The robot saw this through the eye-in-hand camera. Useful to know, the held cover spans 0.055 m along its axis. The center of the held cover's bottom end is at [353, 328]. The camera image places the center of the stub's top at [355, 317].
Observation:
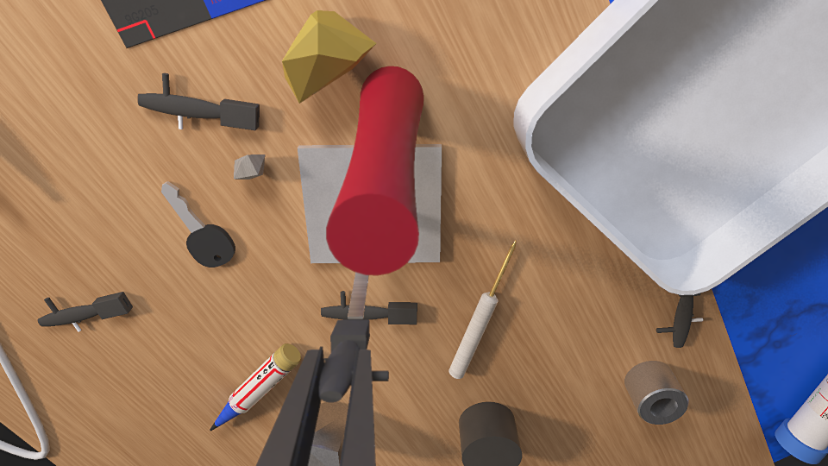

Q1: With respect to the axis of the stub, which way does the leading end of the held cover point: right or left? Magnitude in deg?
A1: 3° right
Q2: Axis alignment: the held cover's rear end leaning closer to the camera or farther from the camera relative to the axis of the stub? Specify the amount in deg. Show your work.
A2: Leading end at [353, 328]
50 mm back along its center line: [333, 388]
If it were straight, that would be at [335, 444]
The difference has a component of 46.5 px closer to the camera
At about 2.69 px/mm, that's 46.5 / 2.69 = 17.3 mm
Its rear end leans asin(17.3 / 50) = 20° that way, so its leading end points farther from the camera
Answer: 20° closer
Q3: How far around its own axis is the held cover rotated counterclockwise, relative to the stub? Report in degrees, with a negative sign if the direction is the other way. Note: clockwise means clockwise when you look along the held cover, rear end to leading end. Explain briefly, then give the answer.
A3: Across its leading end, its midline runs from [337, 328] to [369, 328]
Matched to the stub, that would run from [337, 329] to [369, 328]
So it's rolled about 1° clockwise
Answer: -1
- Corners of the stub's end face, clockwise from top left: [347, 316], [363, 316], [363, 318], [347, 318]
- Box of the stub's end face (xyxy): [347, 316, 363, 318]
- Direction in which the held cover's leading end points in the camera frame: [-0.01, -0.14, 0.99]
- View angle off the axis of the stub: 38°
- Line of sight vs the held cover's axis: 19°
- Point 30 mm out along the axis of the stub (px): [346, 375]
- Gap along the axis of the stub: 6.4 mm
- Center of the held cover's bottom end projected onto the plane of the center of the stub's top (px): [355, 317]
